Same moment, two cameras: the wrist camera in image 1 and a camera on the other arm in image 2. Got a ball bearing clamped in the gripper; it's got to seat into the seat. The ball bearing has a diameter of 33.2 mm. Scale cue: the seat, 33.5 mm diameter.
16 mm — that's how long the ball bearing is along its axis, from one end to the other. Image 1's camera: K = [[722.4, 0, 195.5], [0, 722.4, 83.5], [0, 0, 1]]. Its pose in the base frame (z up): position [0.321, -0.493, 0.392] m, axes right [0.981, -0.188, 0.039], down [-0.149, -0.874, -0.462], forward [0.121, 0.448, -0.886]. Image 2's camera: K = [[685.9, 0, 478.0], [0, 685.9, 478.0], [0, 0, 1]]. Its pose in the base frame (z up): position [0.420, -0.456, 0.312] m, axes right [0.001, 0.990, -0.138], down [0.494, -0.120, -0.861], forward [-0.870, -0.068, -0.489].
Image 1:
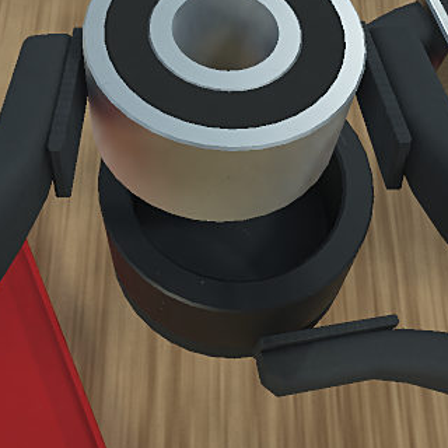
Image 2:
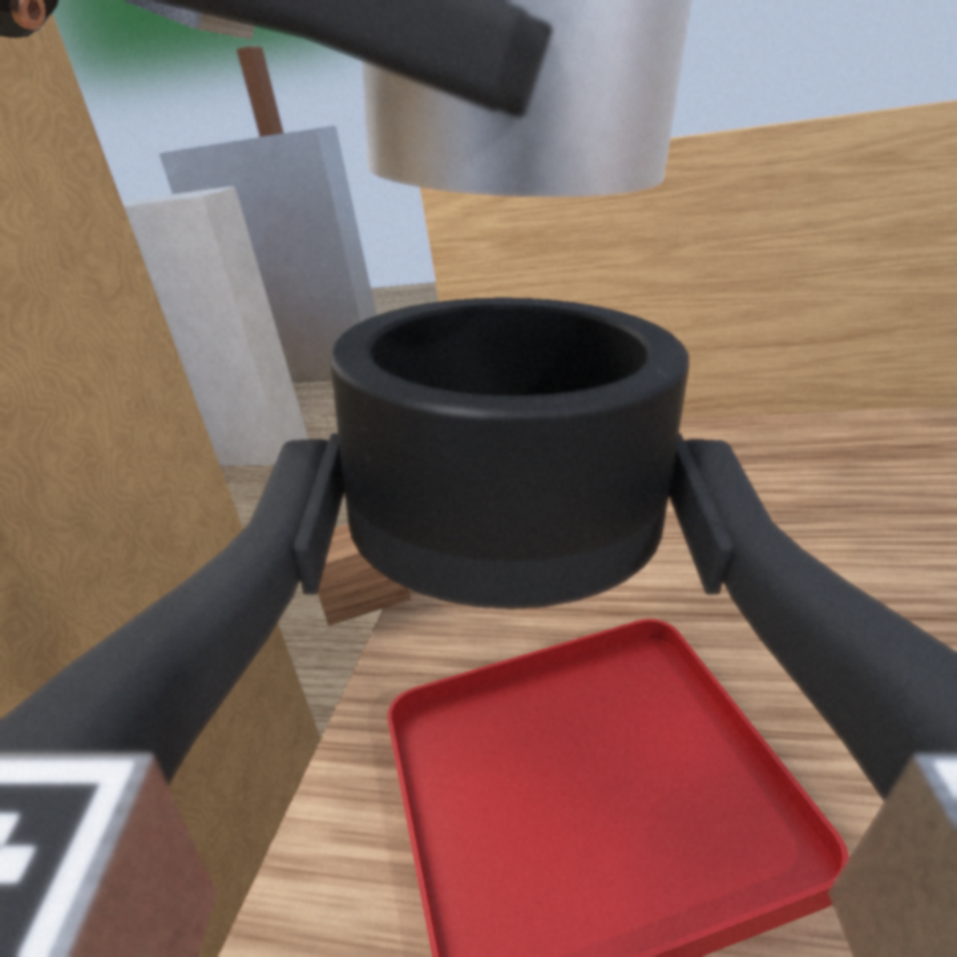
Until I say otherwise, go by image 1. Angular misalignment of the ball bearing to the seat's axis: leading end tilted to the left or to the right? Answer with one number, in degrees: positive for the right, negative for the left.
-3

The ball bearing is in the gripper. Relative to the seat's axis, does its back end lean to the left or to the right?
right

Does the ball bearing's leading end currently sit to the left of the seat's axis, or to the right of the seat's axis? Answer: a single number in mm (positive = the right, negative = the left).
-3.8

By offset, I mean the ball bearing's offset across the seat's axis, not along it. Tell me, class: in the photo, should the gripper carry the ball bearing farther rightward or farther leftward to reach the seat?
It should carry it farther rightward.

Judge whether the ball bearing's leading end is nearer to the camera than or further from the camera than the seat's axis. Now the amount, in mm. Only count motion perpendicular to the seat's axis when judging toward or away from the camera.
nearer, 0.6 mm

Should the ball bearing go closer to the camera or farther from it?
Farther

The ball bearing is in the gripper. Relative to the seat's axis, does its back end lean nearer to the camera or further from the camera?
further
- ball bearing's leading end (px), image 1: (214, 109)
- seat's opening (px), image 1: (235, 175)
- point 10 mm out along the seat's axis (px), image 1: (239, 142)
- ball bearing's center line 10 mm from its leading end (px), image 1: (220, 62)
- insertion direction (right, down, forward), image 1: [-0.01, 0.58, 0.82]
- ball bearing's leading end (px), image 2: (515, 168)
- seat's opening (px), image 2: (508, 342)
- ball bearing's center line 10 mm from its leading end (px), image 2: (520, 66)
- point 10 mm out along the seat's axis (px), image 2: (510, 257)
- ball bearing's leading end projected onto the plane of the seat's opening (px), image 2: (511, 332)
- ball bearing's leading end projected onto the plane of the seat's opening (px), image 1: (210, 176)

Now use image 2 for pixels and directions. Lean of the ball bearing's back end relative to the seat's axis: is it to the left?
no

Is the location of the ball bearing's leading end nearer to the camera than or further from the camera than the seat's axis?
further

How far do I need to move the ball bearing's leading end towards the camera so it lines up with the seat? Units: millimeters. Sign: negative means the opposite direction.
3.9
